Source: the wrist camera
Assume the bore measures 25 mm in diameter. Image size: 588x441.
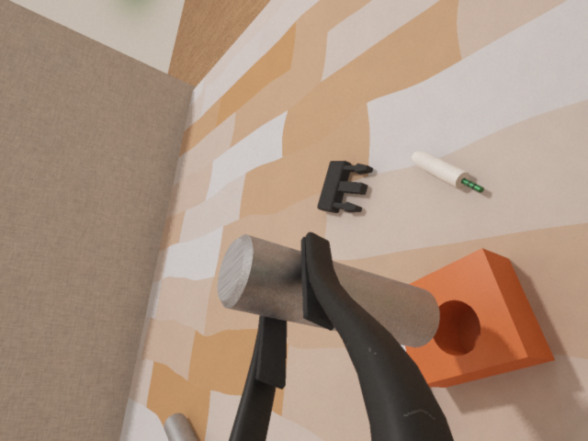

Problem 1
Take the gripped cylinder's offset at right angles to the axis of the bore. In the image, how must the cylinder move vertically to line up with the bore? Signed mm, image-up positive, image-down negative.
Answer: -1.3 mm
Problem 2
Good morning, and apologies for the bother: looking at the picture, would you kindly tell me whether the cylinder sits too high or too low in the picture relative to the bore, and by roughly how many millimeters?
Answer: Too high, by 1.3 mm
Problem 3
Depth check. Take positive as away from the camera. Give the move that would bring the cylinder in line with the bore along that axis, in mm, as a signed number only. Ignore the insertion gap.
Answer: +1.3
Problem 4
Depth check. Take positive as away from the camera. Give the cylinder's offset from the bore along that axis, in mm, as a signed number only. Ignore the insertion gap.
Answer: -1.3
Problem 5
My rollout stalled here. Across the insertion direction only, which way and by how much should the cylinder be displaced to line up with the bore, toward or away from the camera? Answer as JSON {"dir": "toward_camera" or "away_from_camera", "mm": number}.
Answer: {"dir": "away_from_camera", "mm": 1.3}
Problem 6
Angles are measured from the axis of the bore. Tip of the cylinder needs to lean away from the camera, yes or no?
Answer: Yes
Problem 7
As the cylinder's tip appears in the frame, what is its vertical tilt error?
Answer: Tip tilted down
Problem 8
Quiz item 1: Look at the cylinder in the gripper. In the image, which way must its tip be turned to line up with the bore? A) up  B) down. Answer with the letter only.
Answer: A
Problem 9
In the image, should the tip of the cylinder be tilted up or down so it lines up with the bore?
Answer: up
